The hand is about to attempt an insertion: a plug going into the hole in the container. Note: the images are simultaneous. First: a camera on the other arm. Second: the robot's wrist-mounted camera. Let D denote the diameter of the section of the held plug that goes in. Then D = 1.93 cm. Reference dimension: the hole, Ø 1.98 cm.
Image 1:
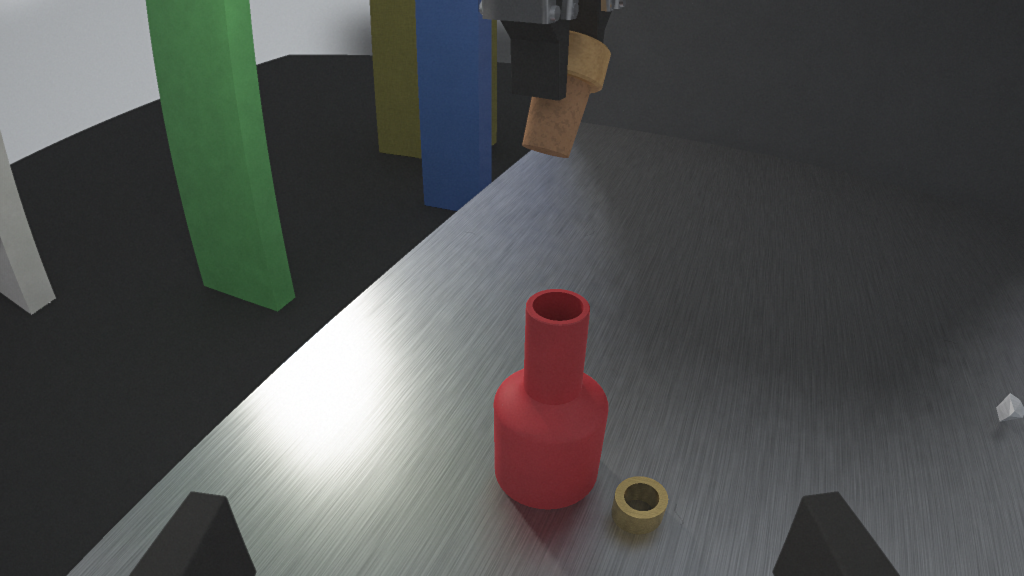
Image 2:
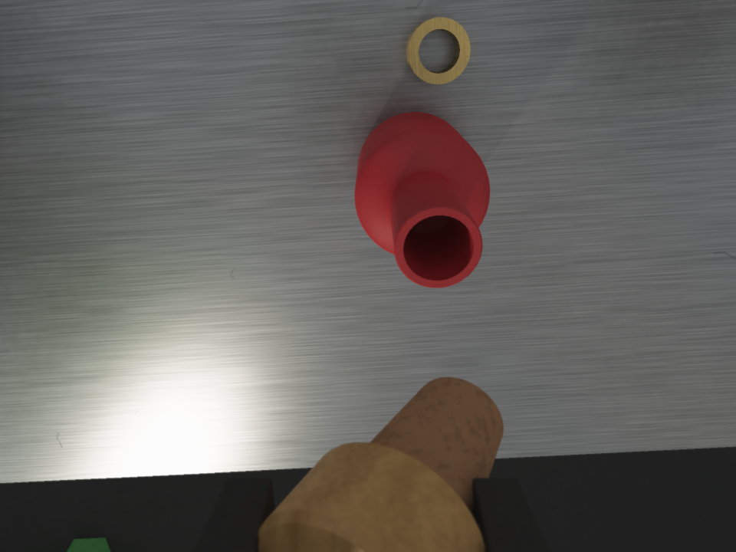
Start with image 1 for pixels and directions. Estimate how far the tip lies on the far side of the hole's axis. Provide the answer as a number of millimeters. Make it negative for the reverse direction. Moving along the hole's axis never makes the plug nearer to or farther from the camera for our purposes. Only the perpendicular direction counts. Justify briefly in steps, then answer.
Image 1: tip at (545, 151), hole at (558, 305)
Image 2: tip at (458, 417), hole at (438, 248)
Let g be the gap along the axis, d the offset away from image 1's camera, and s the offset to the right in image 1
s ≈ -7.4 mm
In image 1 it looks 53.0 mm out along the axis: 0.83 g + 0.56 d + 0.01 s = 53.0
In image 2 it looks -5.8 mm across the axis (right is positive): -1.0 d - 0.05 s = -5.8
Solving: g = 59.8 mm, d = 6.2 mm
So: 6.2

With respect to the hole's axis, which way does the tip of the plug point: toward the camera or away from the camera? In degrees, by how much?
Toward, 26°

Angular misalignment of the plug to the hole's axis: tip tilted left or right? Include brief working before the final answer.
Tip at (545, 151)
30 mm back along its center line: (566, 70)
If it were straight, that would be at (548, 66)
The difference has a component of 18.7 px right
At about 2.94 px/mm, that's 18.7 / 2.94 = 6.4 mm
Its back end leans asin(6.4 / 30) = 12° that way, so its tip points left
So: Left

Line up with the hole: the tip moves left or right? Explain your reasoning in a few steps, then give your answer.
Tip at (545, 151), hole at (558, 305)
Gap along the axis ≈ 60.0 mm
Pushed straight in, it lands at (539, 296)
Its miss has a component of 19.0 px left
Scale that way ≈ 2.56 px/mm
Offset = 19.0 / 2.56 = 7.4 mm
So: Right
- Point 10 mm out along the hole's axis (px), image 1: (559, 283)
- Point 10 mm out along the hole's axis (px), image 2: (442, 262)
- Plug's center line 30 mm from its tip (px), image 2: (382, 542)
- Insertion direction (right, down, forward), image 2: [0.00, -0.40, 0.92]
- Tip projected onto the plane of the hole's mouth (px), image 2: (426, 278)
